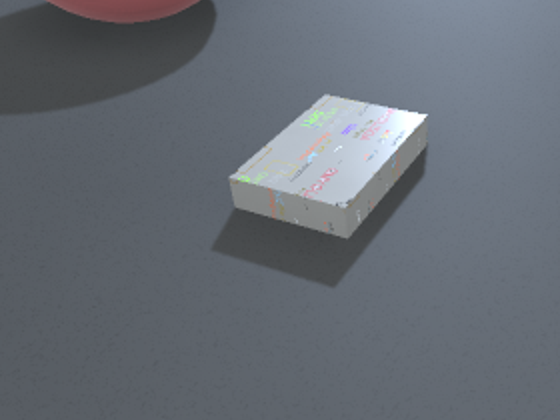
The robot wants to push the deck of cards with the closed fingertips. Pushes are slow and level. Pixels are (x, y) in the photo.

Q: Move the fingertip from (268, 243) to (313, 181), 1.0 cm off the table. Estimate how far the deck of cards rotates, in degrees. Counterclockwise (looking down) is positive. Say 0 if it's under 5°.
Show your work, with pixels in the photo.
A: In the photo, it goes mostly up.
The center of mass is at (335, 159).
The push's line passes through the center of mass.
Pushing up, through the center of mass, slides it with almost no turn.
Answer: 0
